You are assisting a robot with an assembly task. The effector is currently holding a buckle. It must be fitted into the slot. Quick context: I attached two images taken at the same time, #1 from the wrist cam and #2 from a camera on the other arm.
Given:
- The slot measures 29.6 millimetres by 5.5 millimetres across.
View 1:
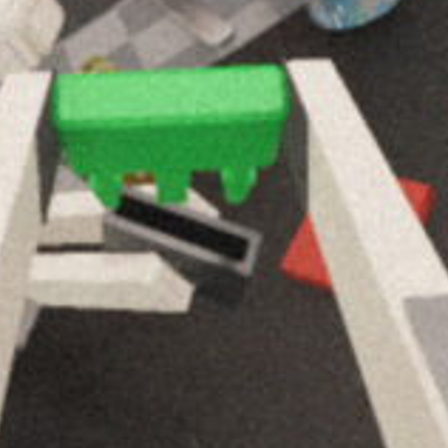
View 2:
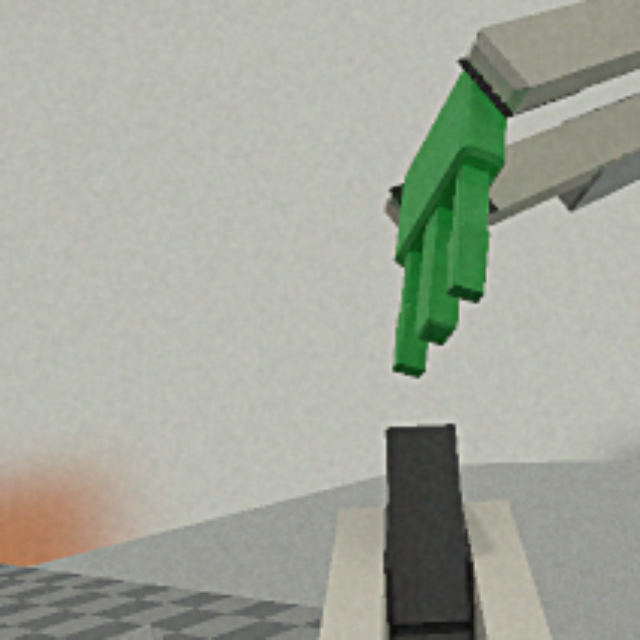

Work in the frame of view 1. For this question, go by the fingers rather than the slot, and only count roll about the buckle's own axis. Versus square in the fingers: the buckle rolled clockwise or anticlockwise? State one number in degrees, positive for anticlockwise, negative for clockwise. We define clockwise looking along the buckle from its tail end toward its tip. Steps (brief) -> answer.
Across its tip, its midline runs from [101, 194] to [242, 187]
Square in the fingers, that would run from [101, 194] to [242, 187]
So it's rolled about 0°
Answer: 0
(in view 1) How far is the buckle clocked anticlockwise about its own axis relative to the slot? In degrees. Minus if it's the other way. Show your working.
Across its tip, its midline runs from [101, 194] to [242, 187]
Matched to the slot, that would run from [107, 167] to [238, 215]
So it's rolled about 23° anticlockwise
Answer: 23
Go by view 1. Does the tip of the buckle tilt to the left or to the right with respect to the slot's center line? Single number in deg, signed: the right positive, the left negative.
1
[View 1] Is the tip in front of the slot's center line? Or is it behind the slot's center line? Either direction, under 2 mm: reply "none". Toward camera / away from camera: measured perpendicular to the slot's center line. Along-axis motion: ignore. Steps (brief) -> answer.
View 1: tip at [172, 191], slot at [180, 227]
View 2: tip at [435, 334], slot at [422, 482]
Let g be the gap along the axis, d the offset away from view 1's camera, and s the offset to the right in view 1
s ≈ -2.4 mm
In view 1 it looks 6.1 mm out along the axis: 0.35 g + 0.93 d + 0.02 s = 6.1
In view 2 it looks 23.0 mm out along the axis: 0.9 g + 0.11 d - 0.42 s = 23.0
Solving: g = 24.8 mm, d = -2.7 mm
Answer: In front
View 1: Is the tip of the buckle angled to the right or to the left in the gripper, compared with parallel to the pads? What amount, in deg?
0°
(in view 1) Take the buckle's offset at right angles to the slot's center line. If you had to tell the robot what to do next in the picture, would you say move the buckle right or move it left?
I'd say move it right.
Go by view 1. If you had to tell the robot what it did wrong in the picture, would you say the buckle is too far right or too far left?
I'd say it's too far left.
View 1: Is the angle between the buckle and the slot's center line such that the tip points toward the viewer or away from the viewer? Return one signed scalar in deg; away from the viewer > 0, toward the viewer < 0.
7
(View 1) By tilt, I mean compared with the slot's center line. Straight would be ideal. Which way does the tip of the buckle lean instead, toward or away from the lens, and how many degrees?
Away from the lens, 7°
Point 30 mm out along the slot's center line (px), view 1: [187, 166]
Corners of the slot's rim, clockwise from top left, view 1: [120, 191], [251, 239], [243, 264], [110, 215]
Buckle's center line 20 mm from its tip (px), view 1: [171, 157]
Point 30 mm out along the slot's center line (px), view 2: [413, 315]
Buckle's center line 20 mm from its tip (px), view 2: [443, 239]
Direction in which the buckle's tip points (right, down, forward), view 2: [-0.07, 0.83, -0.56]
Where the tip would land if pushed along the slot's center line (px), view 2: [445, 476]
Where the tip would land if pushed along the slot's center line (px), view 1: [168, 239]
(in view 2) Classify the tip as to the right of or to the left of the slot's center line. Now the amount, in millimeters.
3.4 mm right
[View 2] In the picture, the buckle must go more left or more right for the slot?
More left
